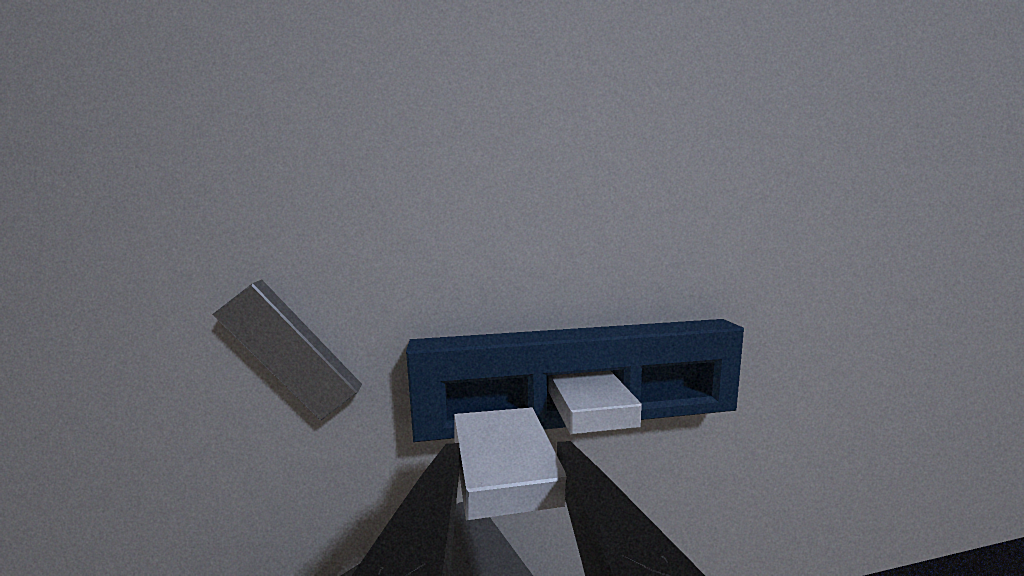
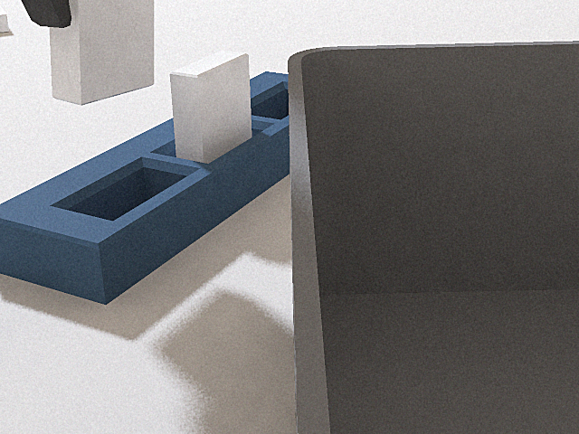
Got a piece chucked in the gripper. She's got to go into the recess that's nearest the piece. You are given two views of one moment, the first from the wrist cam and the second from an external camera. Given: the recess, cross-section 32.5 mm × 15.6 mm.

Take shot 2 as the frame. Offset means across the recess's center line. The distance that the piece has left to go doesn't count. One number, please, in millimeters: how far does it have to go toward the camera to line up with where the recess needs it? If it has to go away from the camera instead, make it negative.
+2.8 mm
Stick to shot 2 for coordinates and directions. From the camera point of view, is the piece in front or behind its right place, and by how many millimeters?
Behind, 2.8 mm
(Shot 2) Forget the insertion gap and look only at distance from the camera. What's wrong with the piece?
Too far from the camera.
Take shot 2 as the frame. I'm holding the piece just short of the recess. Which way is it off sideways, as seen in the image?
Left.
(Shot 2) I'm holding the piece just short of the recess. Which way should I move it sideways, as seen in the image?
Right.
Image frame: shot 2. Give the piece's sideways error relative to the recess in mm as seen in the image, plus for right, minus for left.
-3.1 mm
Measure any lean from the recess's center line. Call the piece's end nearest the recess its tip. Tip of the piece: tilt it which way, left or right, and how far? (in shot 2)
5° to the right
